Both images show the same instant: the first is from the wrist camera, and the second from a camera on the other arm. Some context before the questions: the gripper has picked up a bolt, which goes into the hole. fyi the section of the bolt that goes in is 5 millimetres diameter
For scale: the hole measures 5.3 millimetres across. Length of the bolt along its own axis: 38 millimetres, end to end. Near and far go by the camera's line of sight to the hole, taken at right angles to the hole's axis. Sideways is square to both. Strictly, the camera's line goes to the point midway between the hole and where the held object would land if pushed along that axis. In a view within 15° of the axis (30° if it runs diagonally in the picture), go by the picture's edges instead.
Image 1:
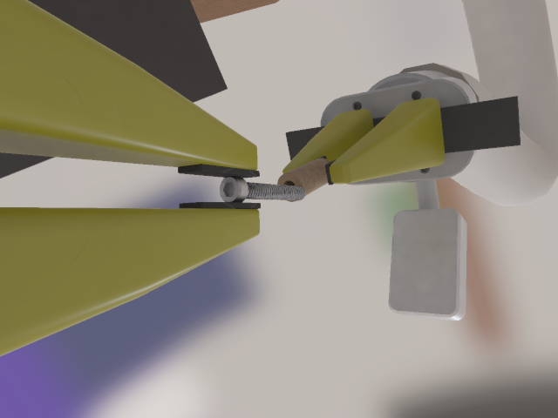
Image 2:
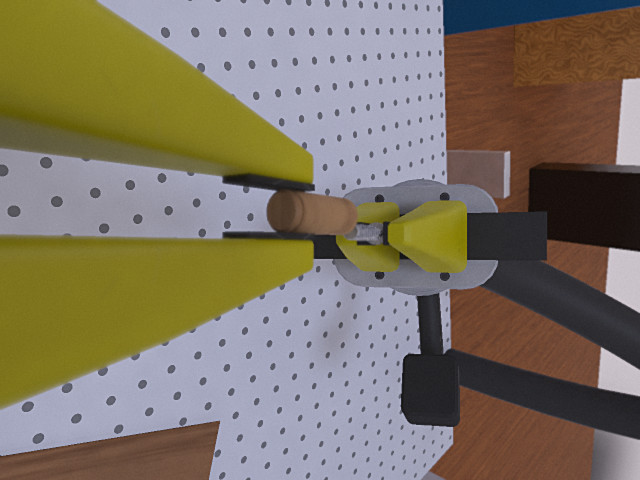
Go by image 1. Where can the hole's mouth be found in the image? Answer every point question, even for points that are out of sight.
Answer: (289, 187)
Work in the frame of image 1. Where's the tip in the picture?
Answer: (300, 193)
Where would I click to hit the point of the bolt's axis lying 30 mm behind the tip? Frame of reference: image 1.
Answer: (247, 190)
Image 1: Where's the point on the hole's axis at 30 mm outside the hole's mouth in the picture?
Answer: (239, 213)
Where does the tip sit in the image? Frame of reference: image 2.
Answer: (350, 231)
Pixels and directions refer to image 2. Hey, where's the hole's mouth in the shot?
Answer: (342, 216)
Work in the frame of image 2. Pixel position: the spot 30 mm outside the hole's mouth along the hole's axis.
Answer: (390, 220)
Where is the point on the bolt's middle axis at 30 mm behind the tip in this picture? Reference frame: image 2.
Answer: (372, 233)
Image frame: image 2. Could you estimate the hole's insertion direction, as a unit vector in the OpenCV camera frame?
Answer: [-0.56, 0.00, -0.83]
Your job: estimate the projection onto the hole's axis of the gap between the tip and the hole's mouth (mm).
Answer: 0.8 mm
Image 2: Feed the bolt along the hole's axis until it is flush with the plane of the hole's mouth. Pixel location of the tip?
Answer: (348, 231)
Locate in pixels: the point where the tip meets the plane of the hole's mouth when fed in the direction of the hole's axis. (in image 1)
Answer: (301, 192)
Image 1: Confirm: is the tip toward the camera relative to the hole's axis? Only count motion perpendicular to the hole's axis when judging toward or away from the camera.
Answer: yes
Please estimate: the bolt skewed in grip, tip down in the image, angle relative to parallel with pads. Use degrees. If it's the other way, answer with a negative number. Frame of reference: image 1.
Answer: 0.0
